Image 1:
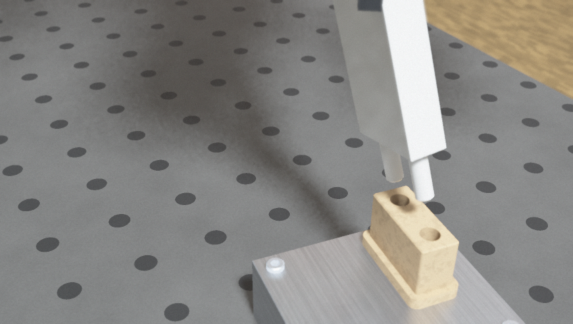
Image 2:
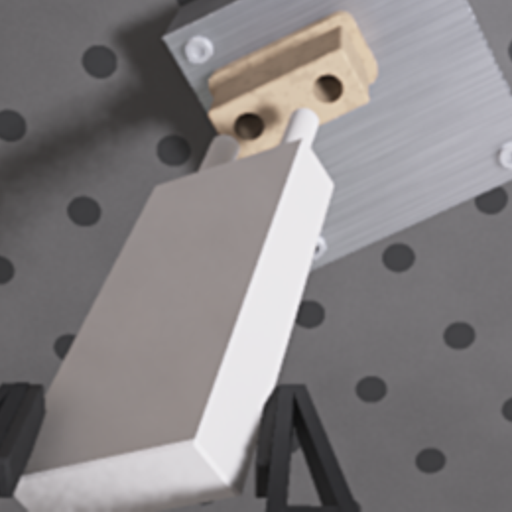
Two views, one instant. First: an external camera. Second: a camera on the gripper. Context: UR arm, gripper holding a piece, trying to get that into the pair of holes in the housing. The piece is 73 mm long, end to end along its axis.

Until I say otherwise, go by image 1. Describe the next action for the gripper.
Tilt the piece's rear end 16 degrees to the right and 8 degrees nearer to the camera, pivoting on its leading end. Move the piece 2 mm to the right and 4 mm nearer to the camera. Then push it straight in.
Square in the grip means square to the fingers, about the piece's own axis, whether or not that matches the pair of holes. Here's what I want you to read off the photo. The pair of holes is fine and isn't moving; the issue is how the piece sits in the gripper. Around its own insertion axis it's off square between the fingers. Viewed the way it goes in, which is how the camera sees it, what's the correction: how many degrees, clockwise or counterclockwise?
29 degrees clockwise
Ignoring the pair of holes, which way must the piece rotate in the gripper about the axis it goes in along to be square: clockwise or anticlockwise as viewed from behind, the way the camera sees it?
clockwise
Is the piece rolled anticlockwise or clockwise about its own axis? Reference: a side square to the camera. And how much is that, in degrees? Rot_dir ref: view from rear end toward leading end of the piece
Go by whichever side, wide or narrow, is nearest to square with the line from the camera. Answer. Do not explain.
25 degrees anticlockwise
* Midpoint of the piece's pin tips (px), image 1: (409, 188)
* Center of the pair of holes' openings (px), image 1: (414, 216)
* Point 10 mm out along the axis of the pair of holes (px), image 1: (418, 188)
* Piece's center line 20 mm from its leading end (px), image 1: (397, 124)
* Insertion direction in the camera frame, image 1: [-0.01, 0.83, 0.56]
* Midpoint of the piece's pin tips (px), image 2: (265, 131)
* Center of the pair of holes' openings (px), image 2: (288, 107)
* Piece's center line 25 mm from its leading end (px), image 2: (227, 223)
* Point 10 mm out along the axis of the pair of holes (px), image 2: (285, 127)
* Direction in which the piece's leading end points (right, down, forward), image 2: [0.16, -0.52, 0.84]
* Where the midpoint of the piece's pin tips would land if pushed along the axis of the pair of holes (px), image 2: (268, 117)
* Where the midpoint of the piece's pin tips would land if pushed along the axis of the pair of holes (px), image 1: (407, 208)
